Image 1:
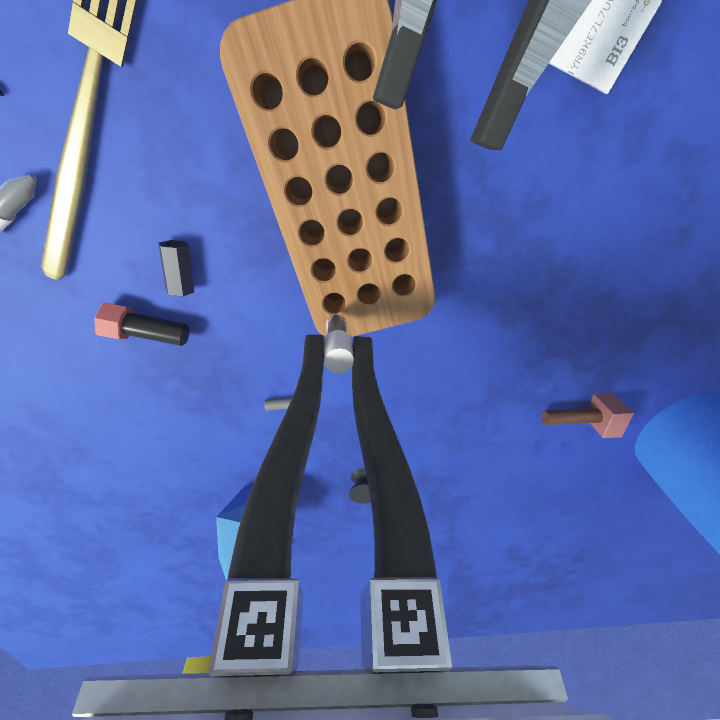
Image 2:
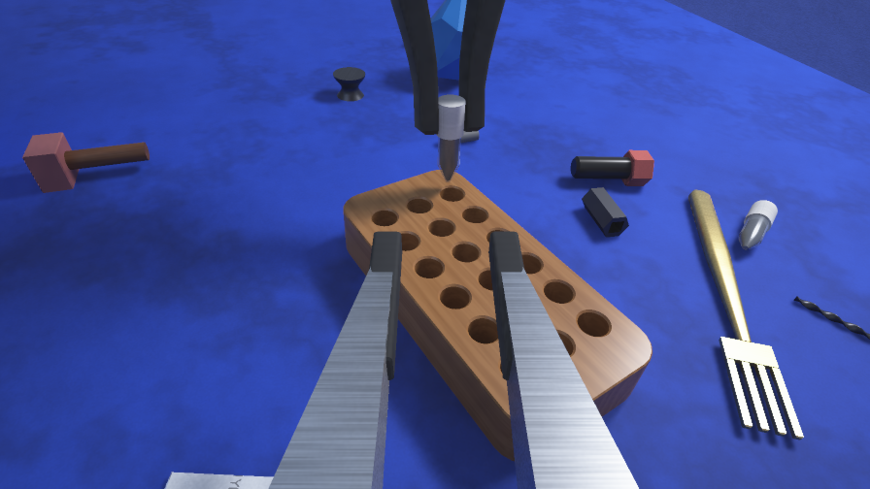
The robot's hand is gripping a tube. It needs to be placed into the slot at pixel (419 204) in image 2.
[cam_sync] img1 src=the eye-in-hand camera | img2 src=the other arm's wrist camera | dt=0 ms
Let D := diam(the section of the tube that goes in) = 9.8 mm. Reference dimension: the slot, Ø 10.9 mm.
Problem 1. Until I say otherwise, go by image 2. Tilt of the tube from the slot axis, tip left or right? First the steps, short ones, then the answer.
Tip at (447, 180)
30 mm back along its center line: (450, 120)
If it were straight, that would be at (453, 121)
The difference has a component of 2.8 px left
At about 2.41 px/mm, that's 2.8 / 2.41 = 1.2 mm
Its rear end leans asin(1.2 / 30) = 2° that way, so its tip points right
So: right
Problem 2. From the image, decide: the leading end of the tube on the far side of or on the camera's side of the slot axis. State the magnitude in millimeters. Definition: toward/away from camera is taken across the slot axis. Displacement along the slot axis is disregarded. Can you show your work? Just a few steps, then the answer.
Image 2: tip at (447, 180), slot at (419, 204)
Image 1: tip at (336, 315), slot at (369, 294)
Let g be the gap along the axis, d the offset away from image 2's camera, and s the offset to the right in image 2
s ≈ 12.0 mm
In image 2 it looks 11.3 mm out along the axis: 0.79 g + 0.61 d - 0.02 s = 11.3
In image 1 it looks -17.7 mm across the axis (right is positive): -0.54 d - 0.84 s = -17.7
Solving: g = 3.7 mm, d = 14.1 mm
So: far side, 14.1 mm
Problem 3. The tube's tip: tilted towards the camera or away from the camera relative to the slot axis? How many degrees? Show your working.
If it were straight, the tube would be seen about 56° from end-on
It's seen about 56° from end-on
Its rear end leans 56 - 56 = 0°
So: 0°
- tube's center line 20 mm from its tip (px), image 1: (337, 337)
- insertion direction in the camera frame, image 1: [-0.05, -0.51, 0.86]
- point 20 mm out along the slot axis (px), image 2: (420, 166)
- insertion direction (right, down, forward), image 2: [-0.05, 0.74, 0.67]
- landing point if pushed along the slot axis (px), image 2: (447, 187)
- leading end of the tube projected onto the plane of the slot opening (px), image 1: (336, 312)
